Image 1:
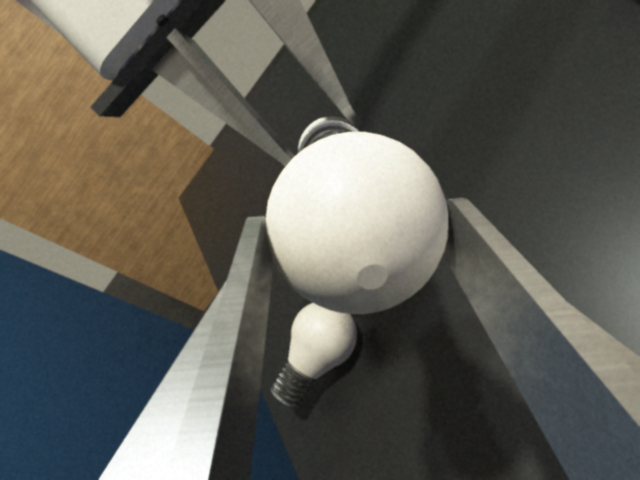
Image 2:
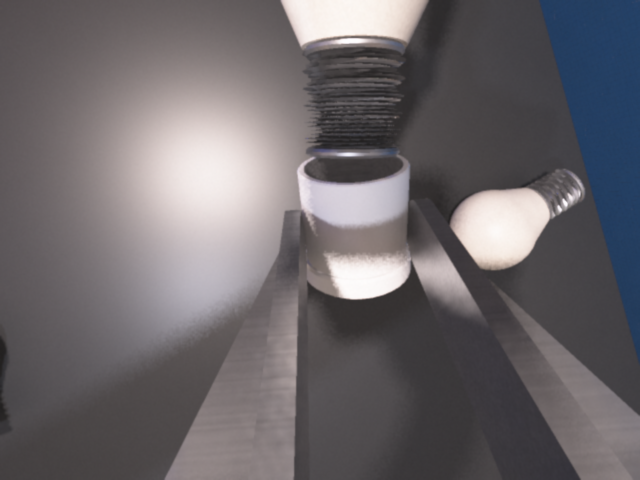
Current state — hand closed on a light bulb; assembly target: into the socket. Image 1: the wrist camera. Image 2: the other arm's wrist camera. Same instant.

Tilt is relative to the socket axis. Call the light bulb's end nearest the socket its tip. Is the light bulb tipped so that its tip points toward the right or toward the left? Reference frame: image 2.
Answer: Its tip points toward the left.
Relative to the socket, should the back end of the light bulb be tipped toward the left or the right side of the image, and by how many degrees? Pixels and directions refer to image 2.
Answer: Toward the left side, 3.1 degrees
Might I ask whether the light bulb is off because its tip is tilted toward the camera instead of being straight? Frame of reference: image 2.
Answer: Yes
